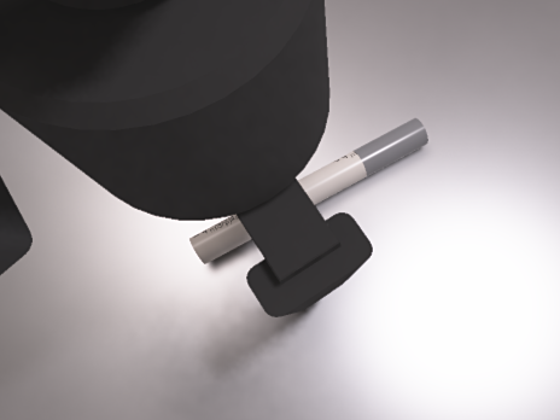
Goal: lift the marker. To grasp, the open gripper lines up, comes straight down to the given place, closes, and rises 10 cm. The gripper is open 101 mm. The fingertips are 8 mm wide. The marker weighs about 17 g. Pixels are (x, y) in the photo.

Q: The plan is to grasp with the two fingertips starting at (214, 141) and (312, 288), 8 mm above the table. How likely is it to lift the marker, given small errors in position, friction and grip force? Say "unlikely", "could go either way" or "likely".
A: could go either way
